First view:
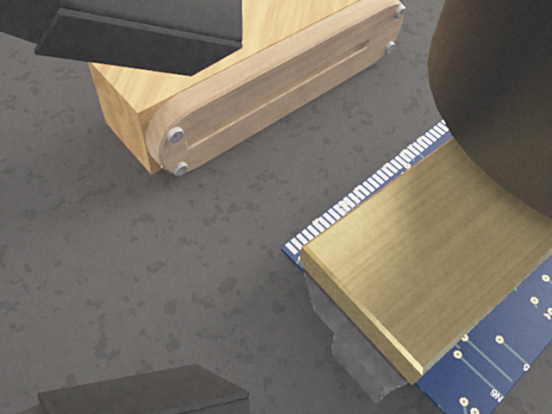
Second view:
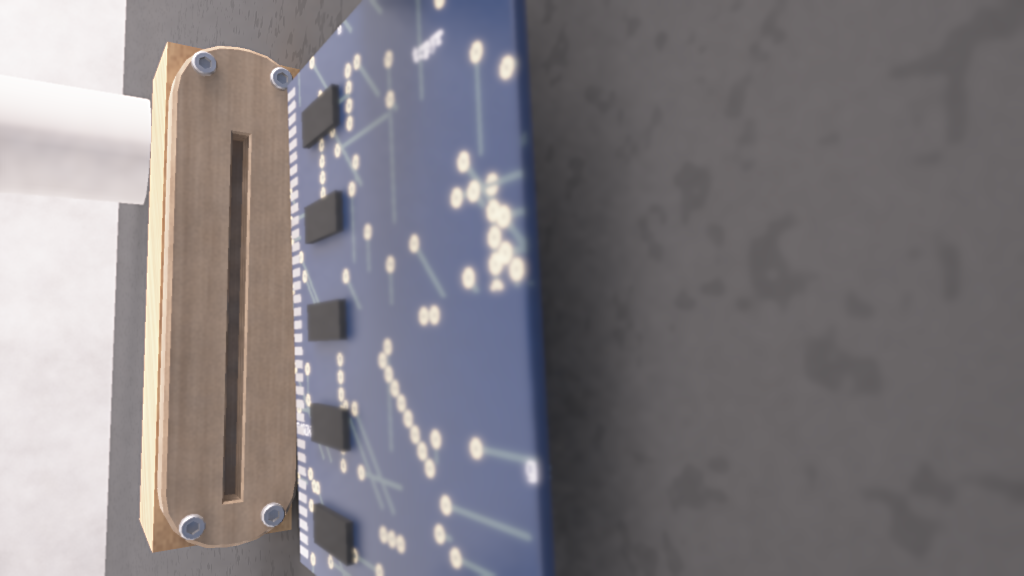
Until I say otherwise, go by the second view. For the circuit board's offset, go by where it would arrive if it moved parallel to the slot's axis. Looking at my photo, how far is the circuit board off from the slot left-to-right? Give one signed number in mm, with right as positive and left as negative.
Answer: +0.8 mm
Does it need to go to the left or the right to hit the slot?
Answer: left
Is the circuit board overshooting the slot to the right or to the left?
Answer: right
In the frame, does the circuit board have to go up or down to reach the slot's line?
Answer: It has to go up in the frame.
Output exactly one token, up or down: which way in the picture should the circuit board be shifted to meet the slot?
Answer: up
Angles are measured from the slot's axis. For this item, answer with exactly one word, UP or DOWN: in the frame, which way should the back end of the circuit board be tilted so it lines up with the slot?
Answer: DOWN
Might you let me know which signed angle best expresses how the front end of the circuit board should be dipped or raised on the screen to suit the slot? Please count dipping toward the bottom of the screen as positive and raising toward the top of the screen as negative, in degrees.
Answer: -2.0°
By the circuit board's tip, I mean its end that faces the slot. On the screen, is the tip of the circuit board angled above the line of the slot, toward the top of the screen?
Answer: No
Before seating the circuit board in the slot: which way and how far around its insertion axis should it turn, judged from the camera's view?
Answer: clockwise 2.0°
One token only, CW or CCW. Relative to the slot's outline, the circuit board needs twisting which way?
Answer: CW
